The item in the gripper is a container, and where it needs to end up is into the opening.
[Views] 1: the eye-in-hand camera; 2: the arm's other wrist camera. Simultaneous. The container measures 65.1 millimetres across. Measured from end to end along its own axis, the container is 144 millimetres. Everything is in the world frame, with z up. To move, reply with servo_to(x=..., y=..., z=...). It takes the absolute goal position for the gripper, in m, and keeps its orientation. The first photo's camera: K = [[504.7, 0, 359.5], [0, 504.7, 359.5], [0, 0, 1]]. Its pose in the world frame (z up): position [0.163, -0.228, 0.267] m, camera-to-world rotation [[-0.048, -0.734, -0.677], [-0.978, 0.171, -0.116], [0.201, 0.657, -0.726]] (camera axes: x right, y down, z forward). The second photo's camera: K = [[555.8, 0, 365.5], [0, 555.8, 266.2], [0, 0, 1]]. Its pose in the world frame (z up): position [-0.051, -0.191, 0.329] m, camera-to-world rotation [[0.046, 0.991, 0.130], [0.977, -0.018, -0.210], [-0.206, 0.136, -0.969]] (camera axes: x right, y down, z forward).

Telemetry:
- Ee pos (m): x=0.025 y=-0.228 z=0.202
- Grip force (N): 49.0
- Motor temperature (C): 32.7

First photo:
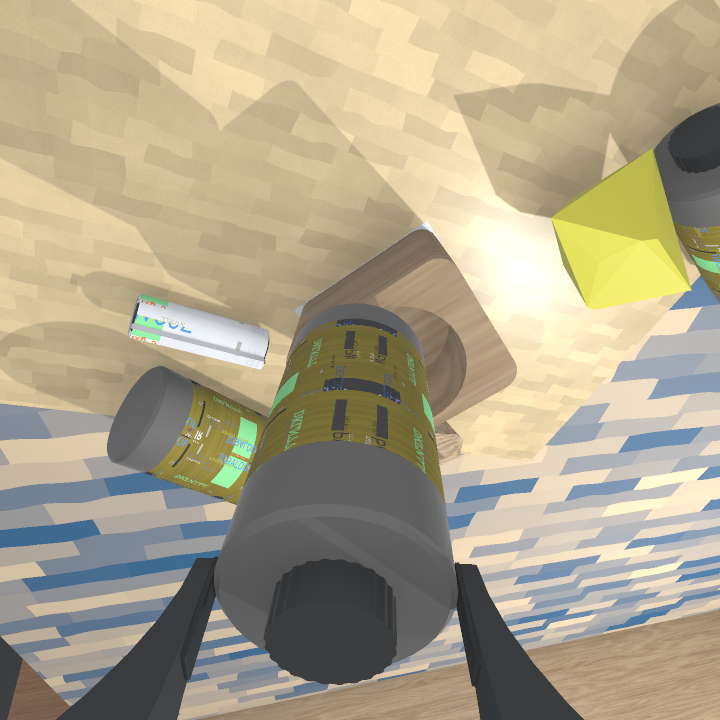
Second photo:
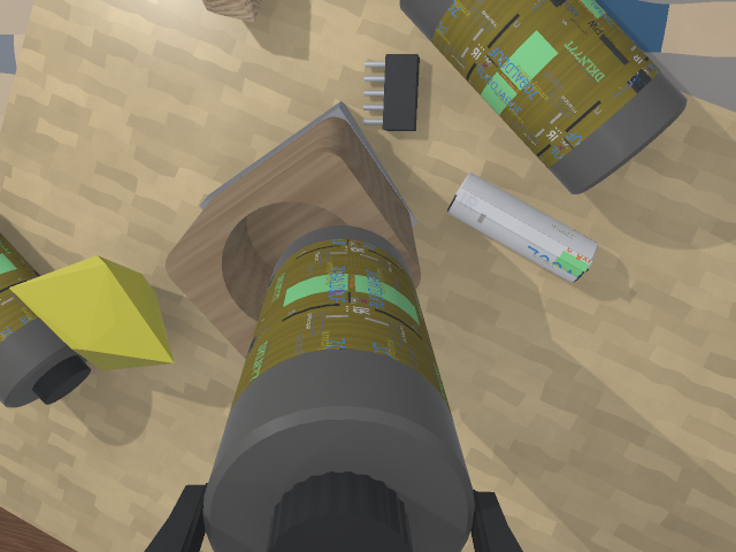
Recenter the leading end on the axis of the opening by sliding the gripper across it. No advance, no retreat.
servo_to(x=0.017, y=-0.249, z=0.208)
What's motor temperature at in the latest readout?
32.7 C
